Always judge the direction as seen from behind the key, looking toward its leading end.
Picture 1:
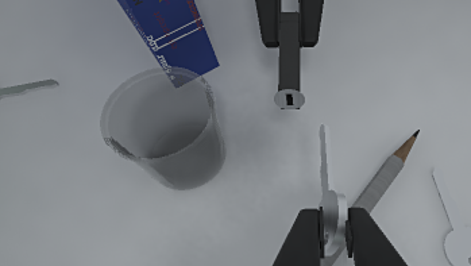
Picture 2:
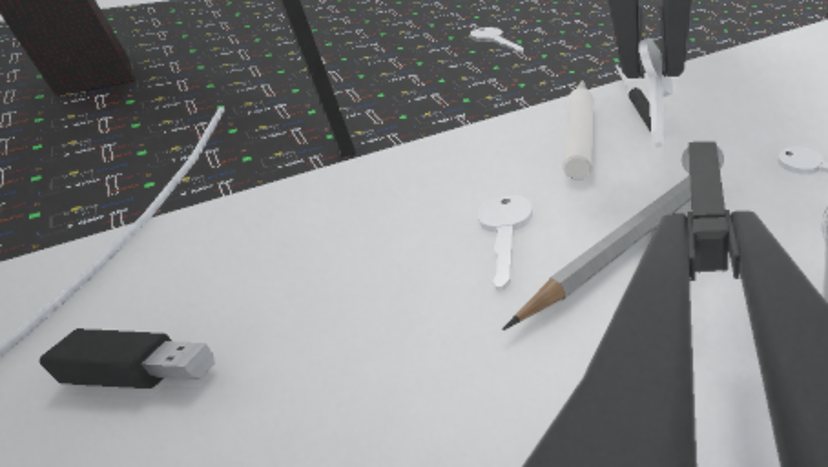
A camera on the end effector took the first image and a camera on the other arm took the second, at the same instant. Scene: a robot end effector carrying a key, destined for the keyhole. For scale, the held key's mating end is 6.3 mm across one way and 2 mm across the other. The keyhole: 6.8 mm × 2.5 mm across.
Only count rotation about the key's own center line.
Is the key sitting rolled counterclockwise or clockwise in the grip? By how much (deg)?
23° clockwise

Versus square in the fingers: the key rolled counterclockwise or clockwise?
Clockwise
